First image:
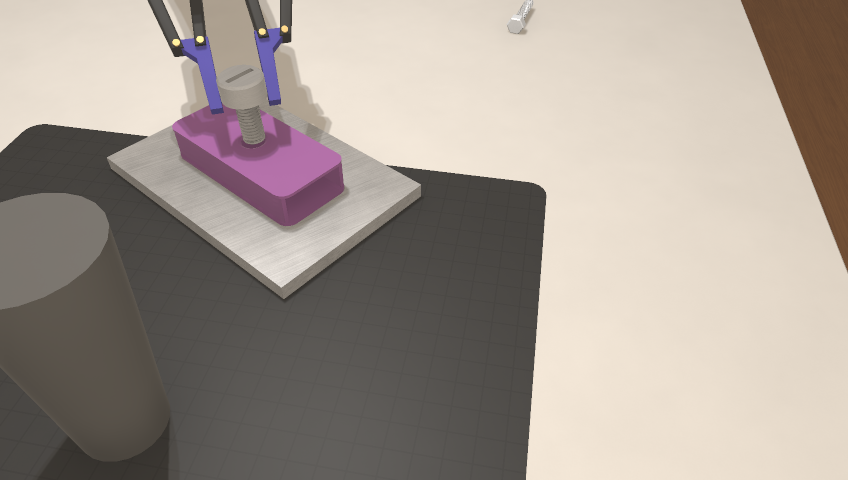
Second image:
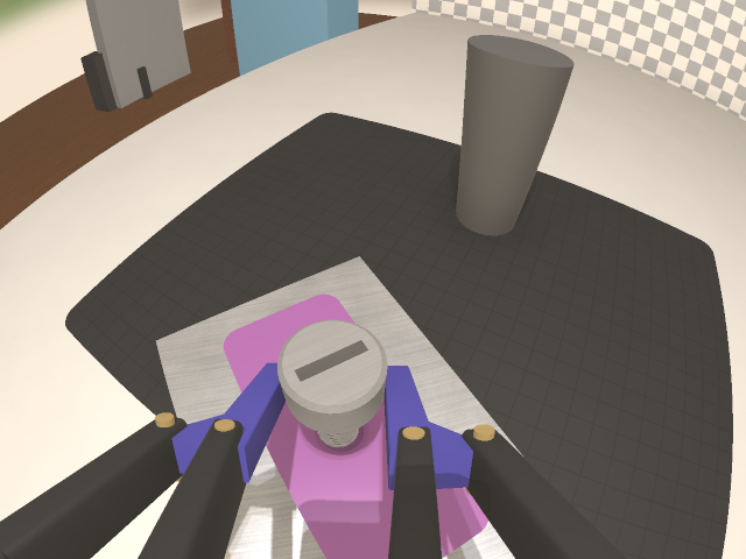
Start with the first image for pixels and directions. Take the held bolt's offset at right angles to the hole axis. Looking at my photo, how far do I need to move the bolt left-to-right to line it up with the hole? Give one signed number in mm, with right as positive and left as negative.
-1 mm

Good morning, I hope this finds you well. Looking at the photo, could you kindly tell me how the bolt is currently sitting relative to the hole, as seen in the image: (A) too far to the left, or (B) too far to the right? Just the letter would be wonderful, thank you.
B

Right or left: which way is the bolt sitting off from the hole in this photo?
right
